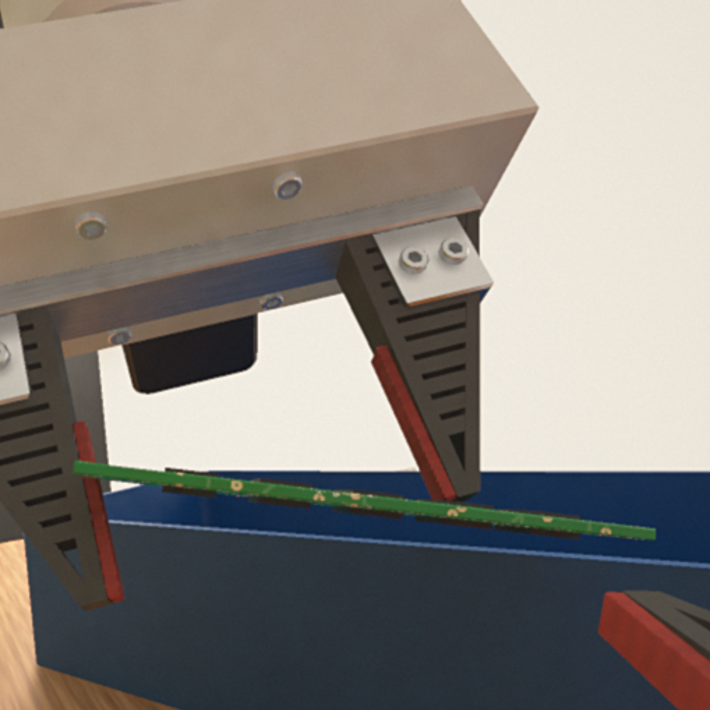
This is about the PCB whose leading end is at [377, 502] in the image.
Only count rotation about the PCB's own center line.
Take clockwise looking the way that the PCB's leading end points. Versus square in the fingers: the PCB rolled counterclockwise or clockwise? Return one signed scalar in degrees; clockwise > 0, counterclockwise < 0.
-22
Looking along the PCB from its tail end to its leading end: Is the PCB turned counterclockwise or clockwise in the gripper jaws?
Counterclockwise
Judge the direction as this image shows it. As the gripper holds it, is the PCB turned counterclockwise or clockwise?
Clockwise
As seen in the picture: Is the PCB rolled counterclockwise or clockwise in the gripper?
Clockwise
